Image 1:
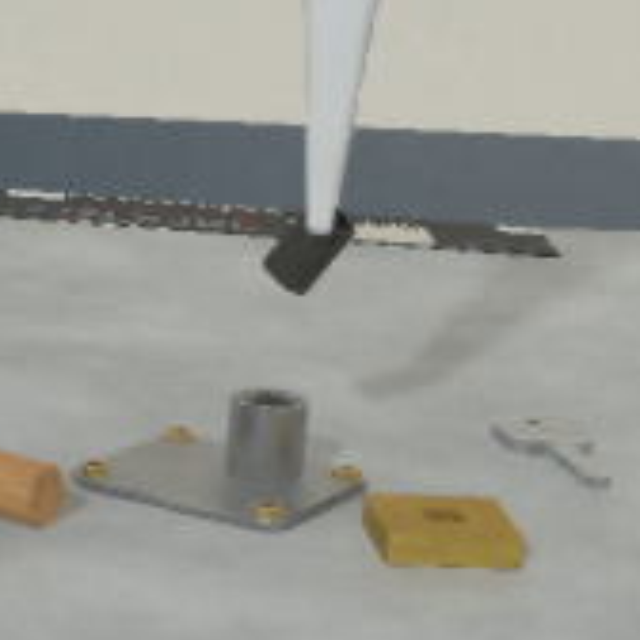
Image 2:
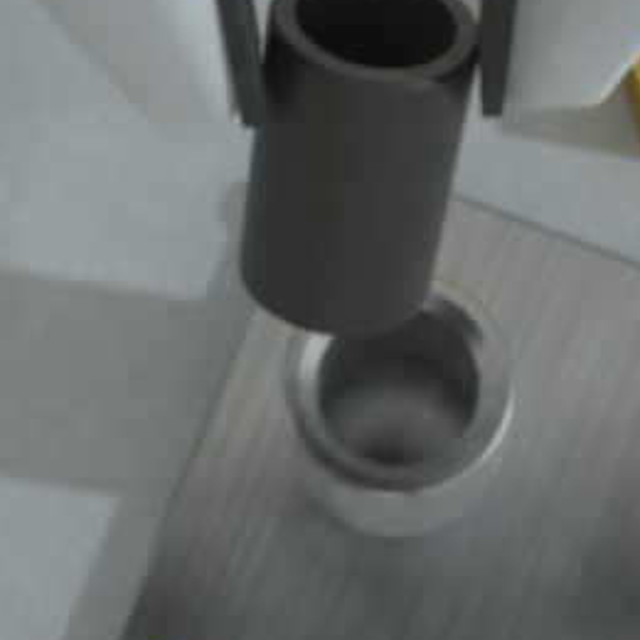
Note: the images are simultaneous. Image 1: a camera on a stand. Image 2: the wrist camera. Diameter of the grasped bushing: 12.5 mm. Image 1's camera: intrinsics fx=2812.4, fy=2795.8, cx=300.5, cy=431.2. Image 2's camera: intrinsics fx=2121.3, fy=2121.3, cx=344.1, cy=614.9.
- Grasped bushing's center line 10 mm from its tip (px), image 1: (310, 244)
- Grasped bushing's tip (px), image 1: (285, 276)
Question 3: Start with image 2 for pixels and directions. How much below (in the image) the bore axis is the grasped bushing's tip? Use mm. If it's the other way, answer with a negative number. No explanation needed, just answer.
-0.5
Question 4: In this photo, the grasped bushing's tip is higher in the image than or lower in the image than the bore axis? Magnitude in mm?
Higher, 0.5 mm
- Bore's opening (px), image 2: (397, 381)
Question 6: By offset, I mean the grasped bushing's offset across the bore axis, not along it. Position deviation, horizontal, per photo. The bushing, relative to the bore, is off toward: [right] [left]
Left
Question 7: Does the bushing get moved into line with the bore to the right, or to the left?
right
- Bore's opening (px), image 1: (270, 397)
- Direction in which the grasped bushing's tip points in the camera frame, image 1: [-0.59, 0.70, 0.40]
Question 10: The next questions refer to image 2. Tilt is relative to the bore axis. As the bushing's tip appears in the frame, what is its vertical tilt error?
Tip tilted down
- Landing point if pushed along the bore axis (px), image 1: (274, 393)
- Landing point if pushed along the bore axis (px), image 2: (346, 376)
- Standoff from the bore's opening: 28.1 mm
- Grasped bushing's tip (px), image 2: (334, 270)
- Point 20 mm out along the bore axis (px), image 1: (278, 314)
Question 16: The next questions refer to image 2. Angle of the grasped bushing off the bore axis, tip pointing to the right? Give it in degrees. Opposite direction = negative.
-8.7
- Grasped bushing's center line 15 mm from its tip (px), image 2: (366, 76)
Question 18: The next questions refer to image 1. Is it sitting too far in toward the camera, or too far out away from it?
Too far out away from it
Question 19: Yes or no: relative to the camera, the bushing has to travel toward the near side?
Yes
